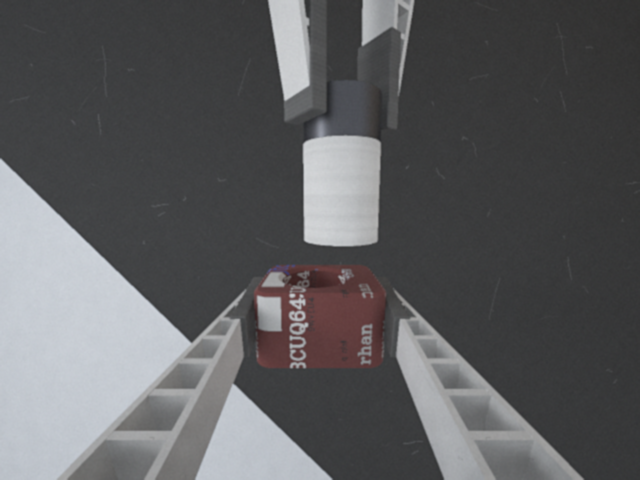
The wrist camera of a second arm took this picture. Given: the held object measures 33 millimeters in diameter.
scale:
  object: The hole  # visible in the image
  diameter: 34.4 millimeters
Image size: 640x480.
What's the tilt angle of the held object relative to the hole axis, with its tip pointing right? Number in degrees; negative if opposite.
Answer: 0
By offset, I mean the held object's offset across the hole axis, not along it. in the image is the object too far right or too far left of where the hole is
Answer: too far right
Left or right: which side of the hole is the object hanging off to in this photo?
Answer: right
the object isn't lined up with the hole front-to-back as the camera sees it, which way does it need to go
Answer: back, away from the camera
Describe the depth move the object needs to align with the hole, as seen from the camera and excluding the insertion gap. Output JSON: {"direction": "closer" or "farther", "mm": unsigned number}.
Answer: {"direction": "farther", "mm": 16.4}
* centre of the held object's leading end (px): (340, 240)
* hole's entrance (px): (314, 275)
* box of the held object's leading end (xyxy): [304, 235, 377, 246]
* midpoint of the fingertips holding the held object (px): (343, 126)
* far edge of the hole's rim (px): (315, 267)
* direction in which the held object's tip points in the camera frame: [0.00, 0.99, 0.15]
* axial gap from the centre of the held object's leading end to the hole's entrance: 22.0 mm
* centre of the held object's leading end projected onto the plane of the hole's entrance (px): (339, 286)
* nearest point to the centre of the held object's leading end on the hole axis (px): (314, 235)
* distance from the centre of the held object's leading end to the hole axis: 20.8 mm
